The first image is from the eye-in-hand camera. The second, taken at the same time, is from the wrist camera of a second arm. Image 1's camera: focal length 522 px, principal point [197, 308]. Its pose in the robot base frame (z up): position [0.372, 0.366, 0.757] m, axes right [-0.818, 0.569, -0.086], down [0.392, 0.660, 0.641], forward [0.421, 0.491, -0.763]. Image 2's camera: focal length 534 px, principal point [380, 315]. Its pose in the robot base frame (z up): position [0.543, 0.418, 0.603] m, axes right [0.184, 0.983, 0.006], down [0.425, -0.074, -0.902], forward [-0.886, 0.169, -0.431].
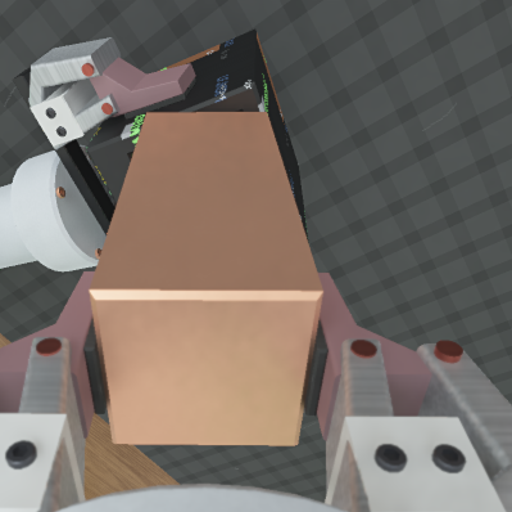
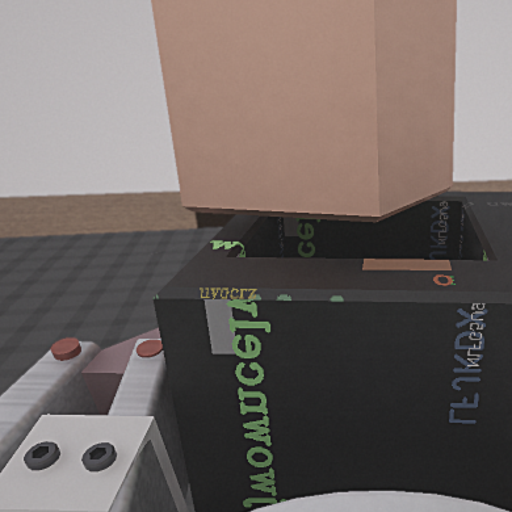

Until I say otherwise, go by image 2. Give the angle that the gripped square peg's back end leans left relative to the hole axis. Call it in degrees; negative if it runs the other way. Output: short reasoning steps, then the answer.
Leading end at [329, 200]
30 mm back along its center line: [320, 42]
If it were straight, that would be at [323, 41]
The difference has a component of 3.9 px left
At about 5.3 px/mm, that's 3.9 / 5.3 = 0.7 mm
Its back end leans asin(0.7 / 30) = 1° that way, so its leading end points right
Answer: 1
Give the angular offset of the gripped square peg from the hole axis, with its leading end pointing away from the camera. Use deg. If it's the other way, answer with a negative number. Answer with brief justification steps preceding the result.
If it were straight, the gripped square peg would be seen about 76° from end-on
It's seen about 82° from end-on
Its back end leans 82 - 76 = 6° farther from the camera, so its leading end points closer to the camera
Answer: -6
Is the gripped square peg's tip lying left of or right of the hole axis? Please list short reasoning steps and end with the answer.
Leading end at [329, 200], hole at [367, 221]
Gap along the axis ≈ 3.2 mm
Pushed straight in, it lands at [330, 215]
Its miss has a component of 37.0 px left
Scale that way ≈ 4.75 px/mm
Offset = 37.0 / 4.75 = 7.8 mm
Answer: left
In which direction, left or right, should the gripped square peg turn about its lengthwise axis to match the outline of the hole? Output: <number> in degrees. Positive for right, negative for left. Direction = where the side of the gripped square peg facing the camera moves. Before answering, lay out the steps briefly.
Across its leading end, its midline runs from [253, 197] to [416, 204]
Matched to the hole, that would run from [237, 202] to [422, 198]
So it's rolled about 22° left
Answer: 22
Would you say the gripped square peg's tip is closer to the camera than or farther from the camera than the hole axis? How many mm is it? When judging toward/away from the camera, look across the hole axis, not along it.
4.3 mm farther
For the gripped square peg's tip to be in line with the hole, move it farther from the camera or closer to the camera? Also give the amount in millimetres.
4.3 mm closer
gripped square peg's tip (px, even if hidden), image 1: [206, 169]
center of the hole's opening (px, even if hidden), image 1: [206, 186]
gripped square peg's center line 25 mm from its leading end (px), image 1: [206, 197]
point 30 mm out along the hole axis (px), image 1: [199, 227]
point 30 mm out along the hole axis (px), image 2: [366, 61]
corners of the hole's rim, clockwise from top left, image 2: [281, 195], [461, 197], [491, 258], [232, 255]
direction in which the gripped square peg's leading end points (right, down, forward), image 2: [0.02, 0.94, 0.35]
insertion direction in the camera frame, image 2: [-0.01, 0.90, 0.44]
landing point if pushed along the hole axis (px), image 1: [207, 165]
